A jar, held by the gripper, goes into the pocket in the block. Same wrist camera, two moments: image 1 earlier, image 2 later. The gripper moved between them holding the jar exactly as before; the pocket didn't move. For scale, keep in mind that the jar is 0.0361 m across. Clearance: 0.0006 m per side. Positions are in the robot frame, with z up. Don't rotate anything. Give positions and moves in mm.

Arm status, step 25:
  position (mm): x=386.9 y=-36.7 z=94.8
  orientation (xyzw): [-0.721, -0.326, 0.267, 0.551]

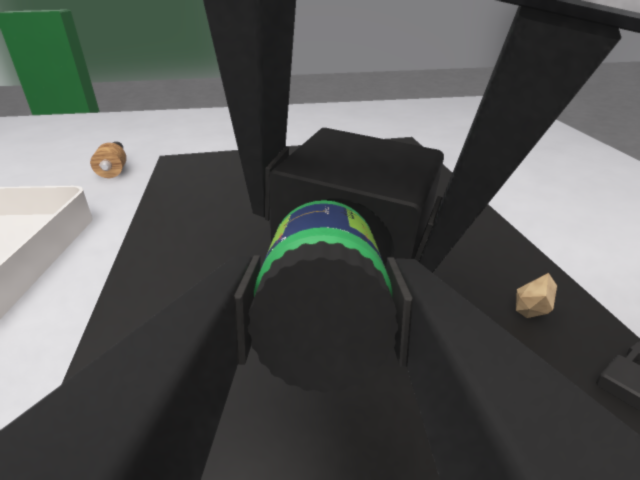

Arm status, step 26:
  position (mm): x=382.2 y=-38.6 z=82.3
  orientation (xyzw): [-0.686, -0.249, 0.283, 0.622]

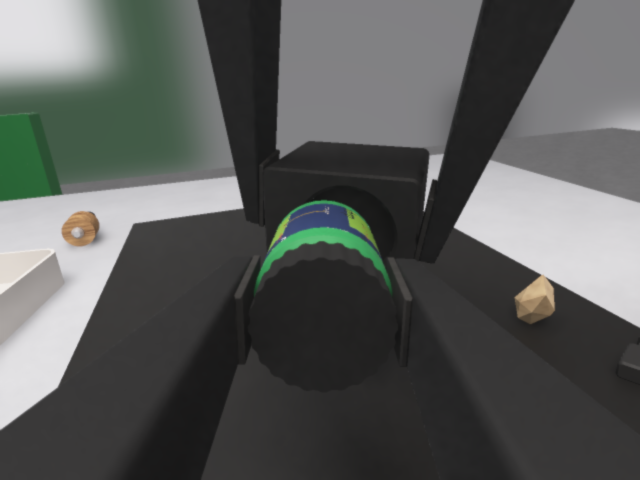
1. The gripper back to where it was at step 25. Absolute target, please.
x=386.9 y=-36.7 z=94.8
